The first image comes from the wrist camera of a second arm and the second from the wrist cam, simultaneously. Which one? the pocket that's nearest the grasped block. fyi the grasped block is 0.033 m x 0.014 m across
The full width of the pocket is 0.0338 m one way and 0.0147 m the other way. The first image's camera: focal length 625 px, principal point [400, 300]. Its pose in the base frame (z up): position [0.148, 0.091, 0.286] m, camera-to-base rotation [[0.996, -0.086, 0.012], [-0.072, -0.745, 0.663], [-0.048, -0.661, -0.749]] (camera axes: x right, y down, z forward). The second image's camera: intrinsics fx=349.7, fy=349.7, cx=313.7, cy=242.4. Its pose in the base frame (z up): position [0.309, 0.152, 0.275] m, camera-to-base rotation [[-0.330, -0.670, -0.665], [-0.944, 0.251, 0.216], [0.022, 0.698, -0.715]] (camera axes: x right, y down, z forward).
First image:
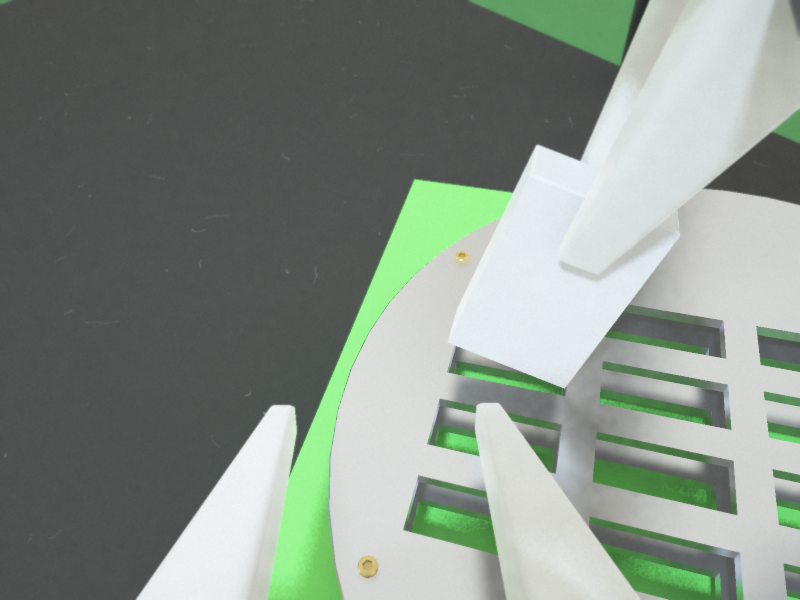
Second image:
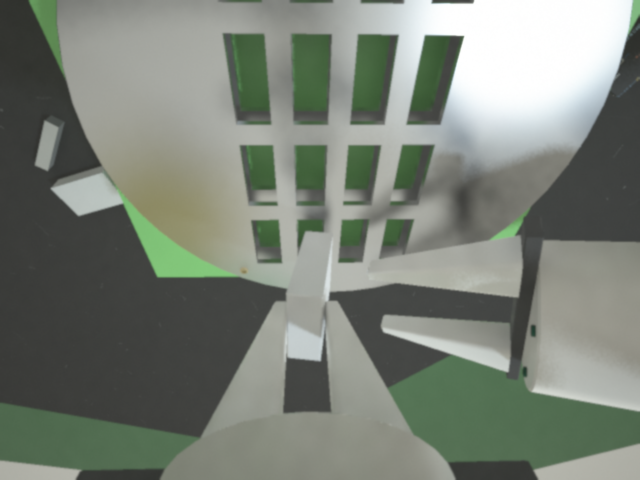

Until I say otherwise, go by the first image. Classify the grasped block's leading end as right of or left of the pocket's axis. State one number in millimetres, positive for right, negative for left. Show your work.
Leading end at [508, 348], pocket at [509, 363]
Gap along the axis ≈ 12.5 mm
Pushed straight in, it lands at [505, 374]
Its miss has a component of 2.7 px left
Scale that way ≈ 3.52 px/mm
Offset = 2.7 / 3.52 = 0.8 mm
Answer: -0.8
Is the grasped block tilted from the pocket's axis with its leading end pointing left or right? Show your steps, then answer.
Leading end at [508, 348]
30 mm back along its center line: [556, 269]
If it were straight, that would be at [519, 271]
The difference has a component of 37.1 px right
At about 4.3 px/mm, that's 37.1 / 4.3 = 8.6 mm
Its back end leans asin(8.6 / 30) = 17° that way, so its leading end points left
Answer: left
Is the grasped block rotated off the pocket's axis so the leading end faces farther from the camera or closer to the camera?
closer
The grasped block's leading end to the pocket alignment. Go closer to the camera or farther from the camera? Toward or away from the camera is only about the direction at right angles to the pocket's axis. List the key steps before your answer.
The first image: leading end at [508, 348], pocket at [509, 363]
The second image: leading end at [318, 259], pocket at [310, 242]
Let g be the gap along the axis, d the offset away from the first image's camera, and s the offset to the right in the first image
s ≈ -0.8 mm
In the first image it looks 4.1 mm out along the axis: 0.59 g + 0.81 d = 4.1
In the second image it looks 4.1 mm across the axis (right is positive): -1.0 d - 0.03 s = 4.1
Solving: g = 12.5 mm, d = -4.1 mm
Answer: farther
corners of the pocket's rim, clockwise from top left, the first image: [457, 333], [571, 355], [565, 396], [446, 372]
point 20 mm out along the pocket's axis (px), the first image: [515, 319]
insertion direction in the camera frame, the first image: [0.05, 0.66, 0.75]
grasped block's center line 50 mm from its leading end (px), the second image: [305, 321]
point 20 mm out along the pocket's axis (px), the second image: [310, 269]
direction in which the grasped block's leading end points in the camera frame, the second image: [0.11, -0.46, 0.88]
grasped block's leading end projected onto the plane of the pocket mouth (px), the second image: [317, 243]
